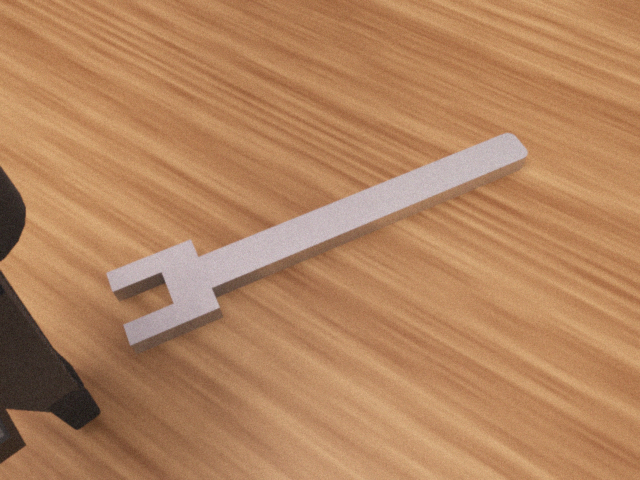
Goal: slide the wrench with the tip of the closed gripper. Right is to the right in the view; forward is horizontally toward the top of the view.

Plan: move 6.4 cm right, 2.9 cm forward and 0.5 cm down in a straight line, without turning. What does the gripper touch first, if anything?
The wrench
